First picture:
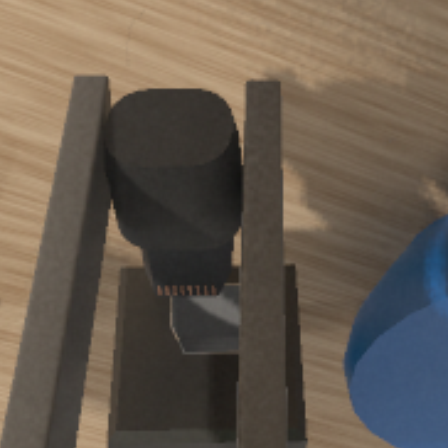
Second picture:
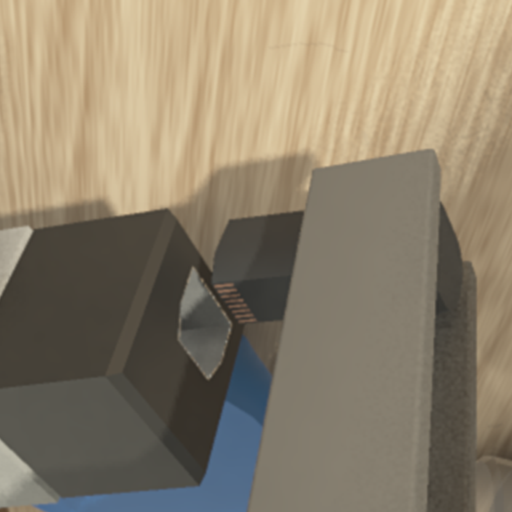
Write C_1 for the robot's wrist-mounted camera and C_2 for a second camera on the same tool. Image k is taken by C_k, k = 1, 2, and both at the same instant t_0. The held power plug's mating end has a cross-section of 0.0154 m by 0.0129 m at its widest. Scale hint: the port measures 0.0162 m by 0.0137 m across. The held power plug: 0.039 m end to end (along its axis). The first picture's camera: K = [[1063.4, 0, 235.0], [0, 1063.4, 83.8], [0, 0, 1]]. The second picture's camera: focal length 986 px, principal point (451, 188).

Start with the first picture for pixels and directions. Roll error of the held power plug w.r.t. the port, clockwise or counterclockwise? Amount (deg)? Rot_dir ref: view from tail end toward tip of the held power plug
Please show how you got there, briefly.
Across its tip, its midline runs from (145, 264) to (233, 264)
Matched to the port, that would run from (145, 266) to (233, 262)
So it's rolled about 2° clockwise
=> 2° clockwise
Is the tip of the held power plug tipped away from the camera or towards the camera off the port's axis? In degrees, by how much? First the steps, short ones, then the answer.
If it were straight, the held power plug would be seen about 36° from end-on
It's seen about 32° from end-on
Its tail end leans 36 - 32 = 4° towards the camera, so its tip points away from the camera
=> 4° away
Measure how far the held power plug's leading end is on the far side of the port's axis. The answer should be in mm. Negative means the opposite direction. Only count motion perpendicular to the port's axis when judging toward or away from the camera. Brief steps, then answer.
The first picture: tip at (189, 264), port at (217, 317)
The second picture: tip at (235, 276), port at (203, 327)
Let g be the gap along the axis, d the offset away from the first picture's camera, and s the offset to the right in the first picture
s ≈ -4.6 mm
In the first picture it looks 9.3 mm out along the axis: 0.54 g + 0.84 d + 0.02 s = 9.3
In the second picture it looks 6.3 mm out along the axis: 0.88 g + 0.29 d + 0.37 s = 6.3
Solving: g = 6.9 mm, d = 6.8 mm
=> 6.8
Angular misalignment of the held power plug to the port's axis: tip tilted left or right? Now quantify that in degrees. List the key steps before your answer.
Tip at (189, 264)
30 mm back along its center line: (174, 162)
If it were straight, that would be at (182, 150)
The difference has a component of 8.4 px left
At about 6.43 px/mm, that's 8.4 / 6.43 = 1.3 mm
Its tail end leans asin(1.3 / 30) = 2° that way, so its tip points right
=> 2° right
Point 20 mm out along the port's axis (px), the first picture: (215, 249)
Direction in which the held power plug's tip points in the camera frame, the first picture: [0.05, 0.65, 0.75]
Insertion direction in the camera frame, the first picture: [0.01, 0.71, 0.70]
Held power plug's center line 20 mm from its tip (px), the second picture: (338, 265)
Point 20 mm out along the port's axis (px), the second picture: (308, 314)
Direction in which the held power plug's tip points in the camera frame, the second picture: [-0.94, 0.12, 0.31]
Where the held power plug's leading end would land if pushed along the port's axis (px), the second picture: (200, 281)
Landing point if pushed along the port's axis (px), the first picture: (190, 286)
